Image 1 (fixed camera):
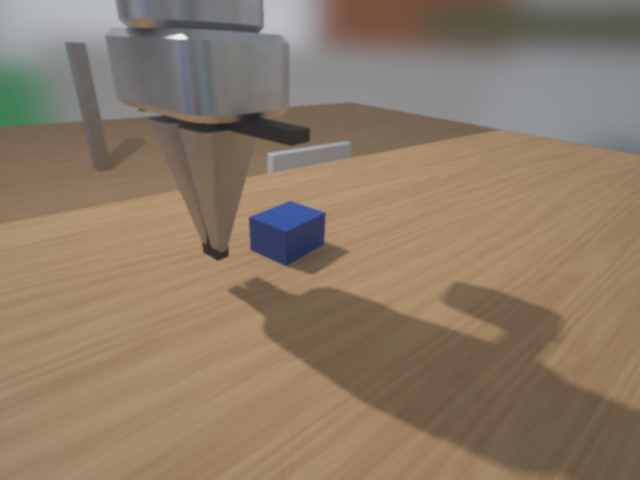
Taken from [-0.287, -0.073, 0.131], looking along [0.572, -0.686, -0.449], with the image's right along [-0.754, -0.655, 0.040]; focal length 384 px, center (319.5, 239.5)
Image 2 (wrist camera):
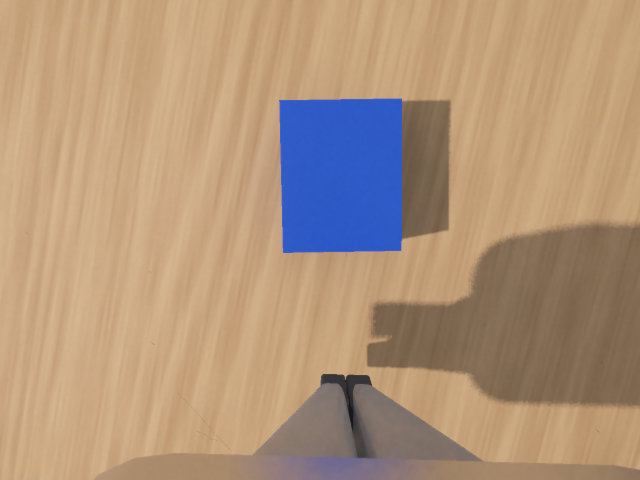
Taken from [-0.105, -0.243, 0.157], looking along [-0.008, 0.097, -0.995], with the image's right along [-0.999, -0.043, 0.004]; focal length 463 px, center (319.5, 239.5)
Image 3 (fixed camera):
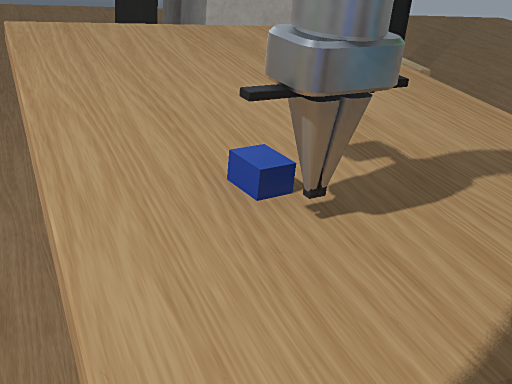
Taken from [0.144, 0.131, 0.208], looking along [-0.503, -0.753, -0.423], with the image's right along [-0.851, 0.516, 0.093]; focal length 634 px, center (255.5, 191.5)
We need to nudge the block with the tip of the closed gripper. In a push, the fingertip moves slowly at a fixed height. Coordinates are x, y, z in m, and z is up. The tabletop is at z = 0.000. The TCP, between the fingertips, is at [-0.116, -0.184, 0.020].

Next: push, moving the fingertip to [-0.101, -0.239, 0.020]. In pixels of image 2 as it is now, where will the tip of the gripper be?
[303, 206]

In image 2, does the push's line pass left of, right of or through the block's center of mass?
Left of it

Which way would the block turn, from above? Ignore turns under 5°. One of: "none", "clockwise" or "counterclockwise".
clockwise

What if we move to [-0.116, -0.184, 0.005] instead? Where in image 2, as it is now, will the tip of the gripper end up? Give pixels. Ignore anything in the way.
[342, 369]
